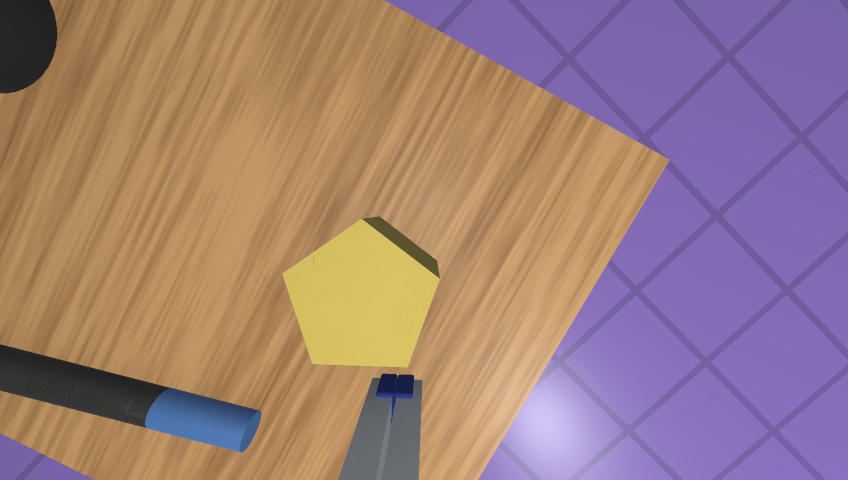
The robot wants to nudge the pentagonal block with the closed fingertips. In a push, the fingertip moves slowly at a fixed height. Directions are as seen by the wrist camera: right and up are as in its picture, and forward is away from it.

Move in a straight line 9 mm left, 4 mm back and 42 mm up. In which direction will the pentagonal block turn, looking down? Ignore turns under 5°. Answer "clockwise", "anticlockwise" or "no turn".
no turn
